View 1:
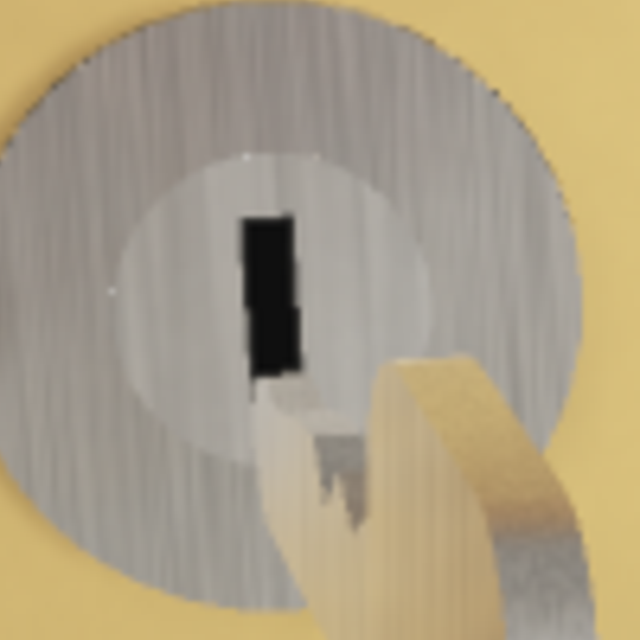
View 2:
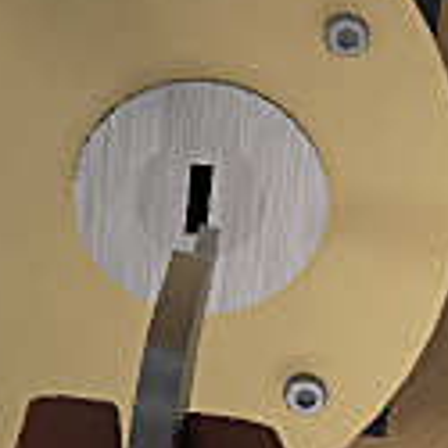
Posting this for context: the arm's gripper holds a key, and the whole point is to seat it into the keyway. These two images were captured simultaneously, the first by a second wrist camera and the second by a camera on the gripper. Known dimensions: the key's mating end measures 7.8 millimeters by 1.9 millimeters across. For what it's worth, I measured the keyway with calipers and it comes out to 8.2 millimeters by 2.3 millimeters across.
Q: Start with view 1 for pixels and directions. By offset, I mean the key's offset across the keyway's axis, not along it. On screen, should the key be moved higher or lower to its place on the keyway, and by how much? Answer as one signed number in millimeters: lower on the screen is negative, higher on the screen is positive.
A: +1.0 mm
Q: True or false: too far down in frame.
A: True
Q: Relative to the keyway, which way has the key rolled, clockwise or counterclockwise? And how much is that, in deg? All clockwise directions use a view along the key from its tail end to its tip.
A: clockwise, 3°
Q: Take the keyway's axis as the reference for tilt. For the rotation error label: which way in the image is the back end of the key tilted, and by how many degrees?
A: Right, 8°
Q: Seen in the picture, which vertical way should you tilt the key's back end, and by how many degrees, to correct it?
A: Up, 5°
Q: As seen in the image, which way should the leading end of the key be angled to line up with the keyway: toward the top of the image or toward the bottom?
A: bottom
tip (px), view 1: [276, 407]
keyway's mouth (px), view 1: [272, 310]
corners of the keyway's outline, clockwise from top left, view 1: [238, 218], [293, 214], [305, 400], [251, 404]
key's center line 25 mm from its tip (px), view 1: [390, 614]
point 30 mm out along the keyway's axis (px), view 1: [294, 473]
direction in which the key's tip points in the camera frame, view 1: [-0.19, -0.30, 0.93]
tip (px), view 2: [207, 253]
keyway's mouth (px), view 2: [198, 199]
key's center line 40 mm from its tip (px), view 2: [159, 436]
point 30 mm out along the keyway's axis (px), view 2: [209, 342]
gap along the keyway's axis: 14.3 mm
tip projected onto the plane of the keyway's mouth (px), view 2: [202, 191]
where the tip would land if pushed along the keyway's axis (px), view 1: [266, 332]
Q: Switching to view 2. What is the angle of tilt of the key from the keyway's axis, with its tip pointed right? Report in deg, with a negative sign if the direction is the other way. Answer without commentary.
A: 7
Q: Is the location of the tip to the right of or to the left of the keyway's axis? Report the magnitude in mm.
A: right, 0.5 mm
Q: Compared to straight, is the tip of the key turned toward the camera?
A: No
